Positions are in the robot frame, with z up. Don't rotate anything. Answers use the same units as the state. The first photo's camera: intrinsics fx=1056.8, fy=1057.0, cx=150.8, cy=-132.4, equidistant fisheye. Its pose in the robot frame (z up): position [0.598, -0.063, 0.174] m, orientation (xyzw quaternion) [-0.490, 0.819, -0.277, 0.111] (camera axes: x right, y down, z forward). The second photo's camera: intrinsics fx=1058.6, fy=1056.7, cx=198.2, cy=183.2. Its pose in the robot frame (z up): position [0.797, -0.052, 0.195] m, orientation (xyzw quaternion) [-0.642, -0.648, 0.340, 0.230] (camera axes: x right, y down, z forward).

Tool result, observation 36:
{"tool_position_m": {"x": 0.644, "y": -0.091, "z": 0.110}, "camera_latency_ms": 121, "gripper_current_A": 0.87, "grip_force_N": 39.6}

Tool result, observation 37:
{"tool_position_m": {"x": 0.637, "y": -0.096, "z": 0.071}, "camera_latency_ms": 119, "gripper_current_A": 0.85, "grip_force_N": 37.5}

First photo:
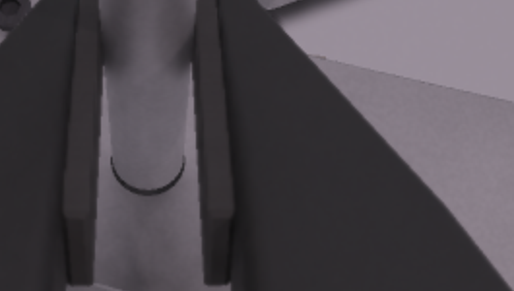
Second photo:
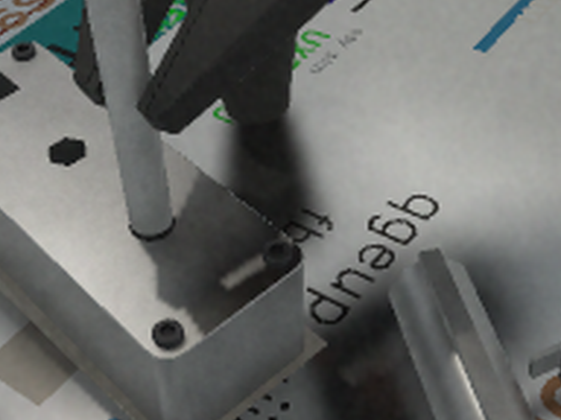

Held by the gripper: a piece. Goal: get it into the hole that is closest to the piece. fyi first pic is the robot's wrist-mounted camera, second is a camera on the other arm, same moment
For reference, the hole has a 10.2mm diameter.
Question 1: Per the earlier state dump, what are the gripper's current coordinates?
{"x": 0.637, "y": -0.096, "z": 0.071}
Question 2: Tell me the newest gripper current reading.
0.85 A
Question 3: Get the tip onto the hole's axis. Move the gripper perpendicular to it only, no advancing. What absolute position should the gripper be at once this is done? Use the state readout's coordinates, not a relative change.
{"x": 0.637, "y": -0.096, "z": 0.071}
